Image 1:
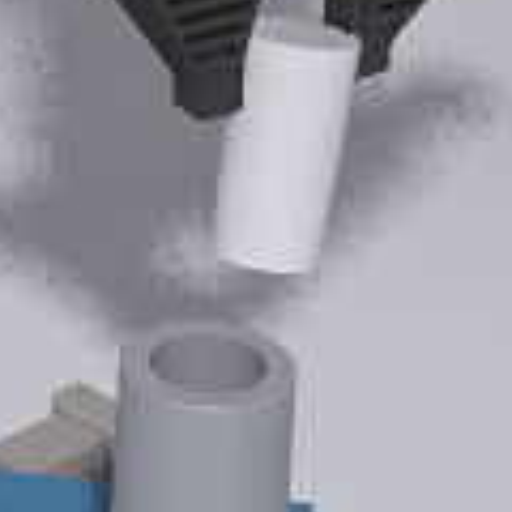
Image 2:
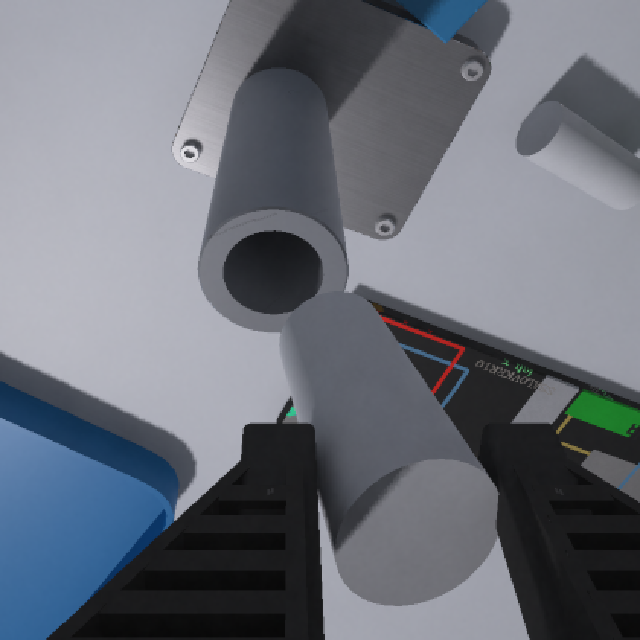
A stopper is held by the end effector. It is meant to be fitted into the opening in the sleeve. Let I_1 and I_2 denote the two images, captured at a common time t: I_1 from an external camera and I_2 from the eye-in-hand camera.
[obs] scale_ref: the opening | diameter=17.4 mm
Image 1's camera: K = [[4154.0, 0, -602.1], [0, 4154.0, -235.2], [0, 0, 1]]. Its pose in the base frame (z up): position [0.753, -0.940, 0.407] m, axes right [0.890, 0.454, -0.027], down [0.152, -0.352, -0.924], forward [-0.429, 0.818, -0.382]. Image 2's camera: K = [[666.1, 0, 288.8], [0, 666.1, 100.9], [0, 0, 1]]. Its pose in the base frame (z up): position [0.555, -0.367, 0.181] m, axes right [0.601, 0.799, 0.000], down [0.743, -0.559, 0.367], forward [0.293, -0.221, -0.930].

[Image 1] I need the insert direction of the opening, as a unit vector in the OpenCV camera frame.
[0.03, 0.92, 0.38]
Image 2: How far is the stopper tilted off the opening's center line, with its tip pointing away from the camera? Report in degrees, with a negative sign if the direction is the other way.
7
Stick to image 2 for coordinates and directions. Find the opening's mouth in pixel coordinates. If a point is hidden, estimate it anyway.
[273, 273]
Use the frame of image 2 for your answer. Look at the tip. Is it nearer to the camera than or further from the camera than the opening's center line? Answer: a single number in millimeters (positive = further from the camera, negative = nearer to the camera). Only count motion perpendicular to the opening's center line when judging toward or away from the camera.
0.5
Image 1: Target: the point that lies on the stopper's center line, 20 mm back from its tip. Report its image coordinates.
[284, 126]
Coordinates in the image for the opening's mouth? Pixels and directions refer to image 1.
[207, 363]
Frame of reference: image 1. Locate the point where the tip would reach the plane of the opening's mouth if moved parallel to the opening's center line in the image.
[259, 349]
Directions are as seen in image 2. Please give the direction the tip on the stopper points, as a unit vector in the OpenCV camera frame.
[-0.21, -0.24, 0.95]
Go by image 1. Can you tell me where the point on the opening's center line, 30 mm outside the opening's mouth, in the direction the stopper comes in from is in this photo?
[217, 184]
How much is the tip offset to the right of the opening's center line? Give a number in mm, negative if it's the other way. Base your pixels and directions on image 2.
9.1
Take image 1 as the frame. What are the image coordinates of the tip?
[264, 255]
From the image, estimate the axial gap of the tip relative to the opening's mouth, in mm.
15.9
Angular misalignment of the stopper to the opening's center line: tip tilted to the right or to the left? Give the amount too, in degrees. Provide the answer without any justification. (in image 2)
12° left
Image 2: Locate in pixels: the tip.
[331, 339]
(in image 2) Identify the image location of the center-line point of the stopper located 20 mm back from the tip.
[375, 434]
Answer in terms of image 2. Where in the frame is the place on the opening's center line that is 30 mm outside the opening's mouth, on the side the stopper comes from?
[268, 412]
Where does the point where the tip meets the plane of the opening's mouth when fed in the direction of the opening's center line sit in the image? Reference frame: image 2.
[326, 275]
